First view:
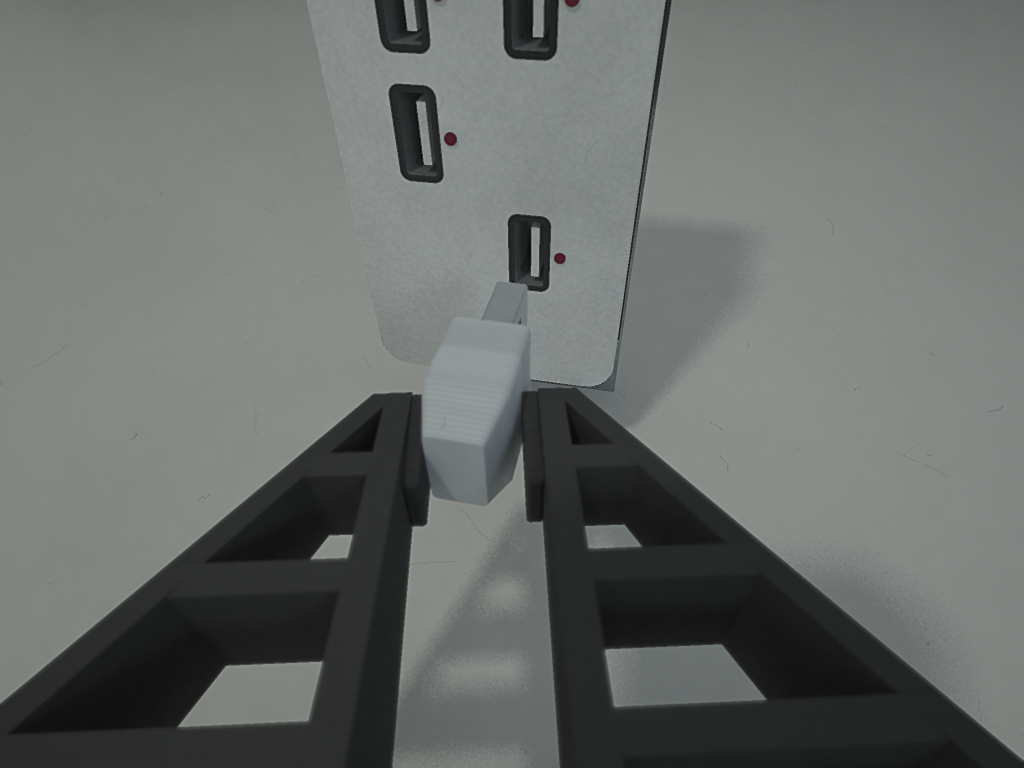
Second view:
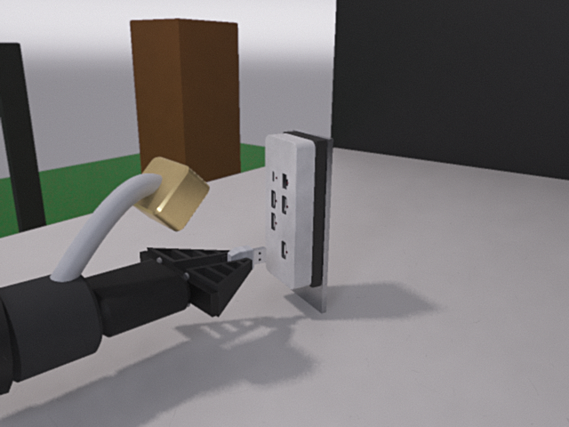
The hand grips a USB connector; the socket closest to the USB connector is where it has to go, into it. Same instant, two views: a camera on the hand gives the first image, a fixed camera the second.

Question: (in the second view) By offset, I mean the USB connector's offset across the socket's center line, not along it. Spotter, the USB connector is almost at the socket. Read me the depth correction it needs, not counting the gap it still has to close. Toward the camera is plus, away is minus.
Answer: -0.7 mm

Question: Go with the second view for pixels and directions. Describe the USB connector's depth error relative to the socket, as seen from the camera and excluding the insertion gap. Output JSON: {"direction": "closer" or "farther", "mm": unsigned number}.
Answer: {"direction": "closer", "mm": 0.7}
